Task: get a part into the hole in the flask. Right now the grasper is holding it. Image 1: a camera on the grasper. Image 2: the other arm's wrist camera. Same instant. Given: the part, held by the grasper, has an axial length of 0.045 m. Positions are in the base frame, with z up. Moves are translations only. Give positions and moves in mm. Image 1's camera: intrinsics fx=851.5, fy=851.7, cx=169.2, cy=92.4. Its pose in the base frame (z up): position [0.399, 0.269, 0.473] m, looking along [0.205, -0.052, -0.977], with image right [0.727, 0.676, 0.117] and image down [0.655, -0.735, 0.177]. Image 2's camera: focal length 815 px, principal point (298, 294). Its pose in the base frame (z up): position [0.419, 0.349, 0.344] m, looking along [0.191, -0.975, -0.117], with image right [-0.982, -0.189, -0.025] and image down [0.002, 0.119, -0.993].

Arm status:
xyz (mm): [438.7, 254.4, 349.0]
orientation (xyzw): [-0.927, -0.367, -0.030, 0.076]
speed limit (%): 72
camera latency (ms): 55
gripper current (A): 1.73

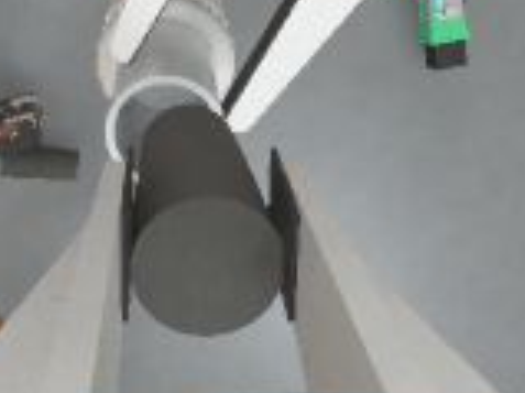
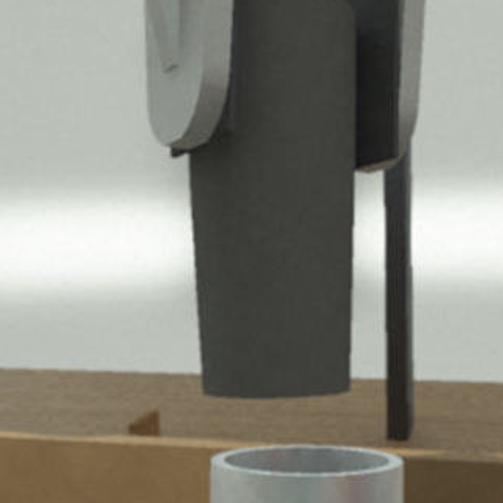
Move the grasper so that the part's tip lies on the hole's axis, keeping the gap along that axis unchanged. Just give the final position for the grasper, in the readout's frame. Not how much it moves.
[435.5, 251.7, 348.5]

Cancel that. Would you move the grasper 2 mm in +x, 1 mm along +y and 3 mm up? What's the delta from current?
[2.0, 1.0, 3.0]
